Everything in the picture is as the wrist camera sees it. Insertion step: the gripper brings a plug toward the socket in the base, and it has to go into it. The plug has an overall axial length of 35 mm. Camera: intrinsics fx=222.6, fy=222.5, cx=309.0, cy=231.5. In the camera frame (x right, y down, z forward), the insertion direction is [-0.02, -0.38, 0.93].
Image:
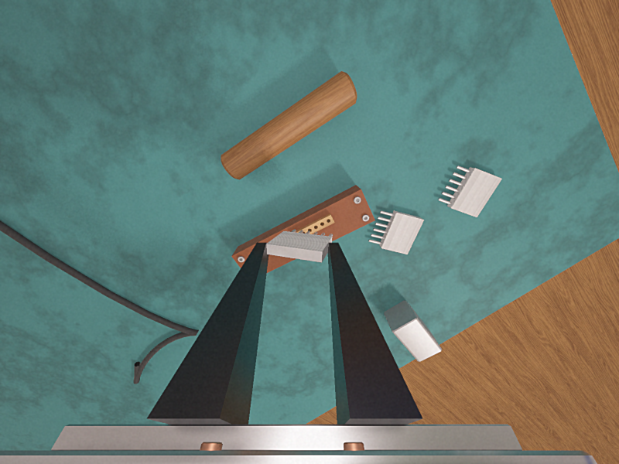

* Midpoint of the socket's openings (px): (312, 228)
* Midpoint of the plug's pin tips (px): (312, 232)
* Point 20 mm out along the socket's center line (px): (313, 240)
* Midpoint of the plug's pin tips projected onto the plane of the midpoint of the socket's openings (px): (312, 226)
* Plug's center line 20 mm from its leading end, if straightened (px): (313, 245)
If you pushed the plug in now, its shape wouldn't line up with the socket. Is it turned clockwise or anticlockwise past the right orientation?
It's turned clockwise past it.
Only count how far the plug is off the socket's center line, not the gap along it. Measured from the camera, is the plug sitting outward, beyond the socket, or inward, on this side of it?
Inward
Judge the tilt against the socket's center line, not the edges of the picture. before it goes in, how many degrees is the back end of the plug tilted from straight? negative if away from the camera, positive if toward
+5°
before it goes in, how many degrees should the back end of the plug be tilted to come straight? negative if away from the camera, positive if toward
-5°
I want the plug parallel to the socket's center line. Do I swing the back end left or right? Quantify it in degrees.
19 deg right
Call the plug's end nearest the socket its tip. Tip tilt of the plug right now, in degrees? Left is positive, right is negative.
-19°
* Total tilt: 19 deg
